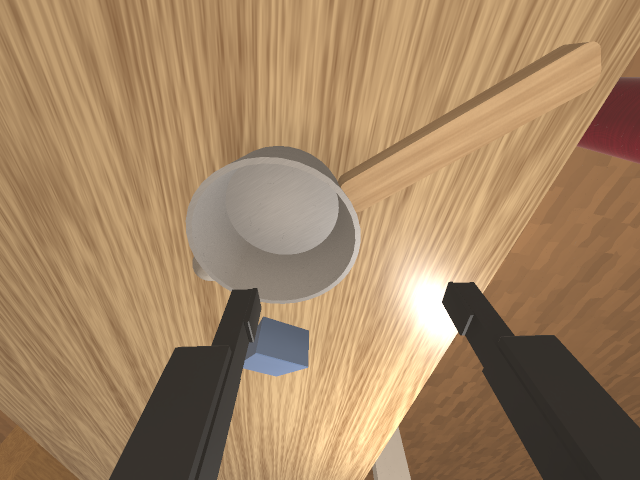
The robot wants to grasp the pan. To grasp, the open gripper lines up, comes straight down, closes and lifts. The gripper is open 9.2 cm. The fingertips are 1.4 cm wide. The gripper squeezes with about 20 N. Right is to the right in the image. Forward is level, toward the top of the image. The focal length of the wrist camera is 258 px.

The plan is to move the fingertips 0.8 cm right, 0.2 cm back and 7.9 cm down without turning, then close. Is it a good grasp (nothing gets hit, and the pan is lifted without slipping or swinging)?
Yes
